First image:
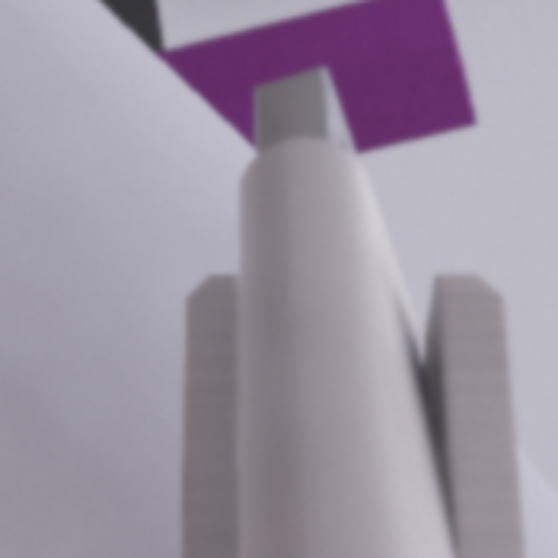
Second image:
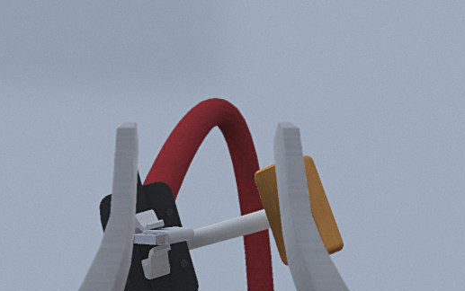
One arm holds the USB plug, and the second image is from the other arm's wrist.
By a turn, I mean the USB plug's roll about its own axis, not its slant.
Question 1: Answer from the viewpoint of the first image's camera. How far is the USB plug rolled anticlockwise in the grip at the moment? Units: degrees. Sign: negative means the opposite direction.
+19
